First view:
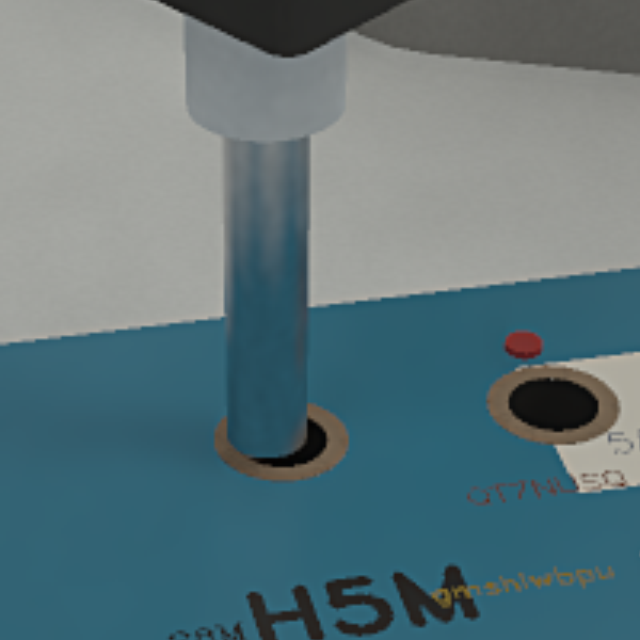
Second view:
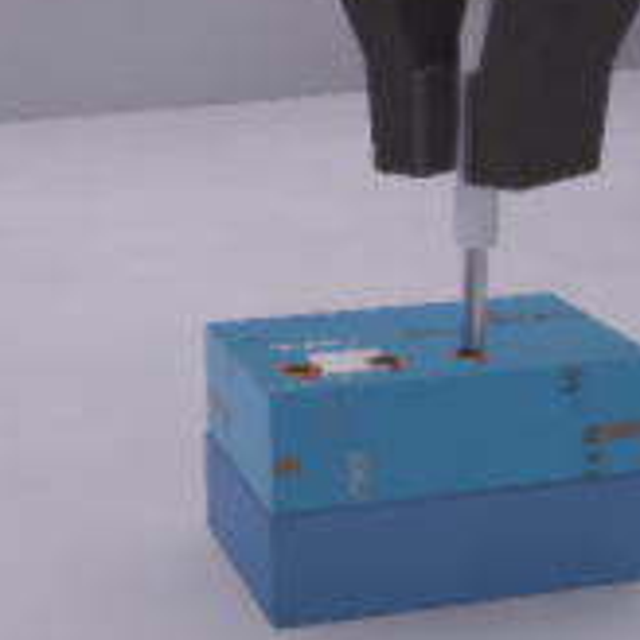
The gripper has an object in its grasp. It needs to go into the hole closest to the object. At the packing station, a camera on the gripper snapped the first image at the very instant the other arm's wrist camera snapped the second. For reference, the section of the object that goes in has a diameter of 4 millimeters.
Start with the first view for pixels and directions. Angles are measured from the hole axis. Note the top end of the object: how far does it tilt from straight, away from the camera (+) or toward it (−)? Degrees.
2°

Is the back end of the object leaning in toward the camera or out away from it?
away

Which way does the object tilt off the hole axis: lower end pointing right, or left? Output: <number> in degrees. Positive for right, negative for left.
+1

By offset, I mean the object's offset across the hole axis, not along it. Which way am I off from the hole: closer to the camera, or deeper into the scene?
Closer to the camera.
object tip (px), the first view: (267, 444)
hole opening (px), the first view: (281, 439)
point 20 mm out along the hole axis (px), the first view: (291, 64)
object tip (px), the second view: (472, 350)
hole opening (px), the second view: (468, 353)
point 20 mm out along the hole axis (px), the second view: (469, 233)
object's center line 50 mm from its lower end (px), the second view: (483, 45)
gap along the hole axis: 0.2 mm
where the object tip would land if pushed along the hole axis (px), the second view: (472, 351)
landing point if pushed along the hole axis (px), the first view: (266, 448)
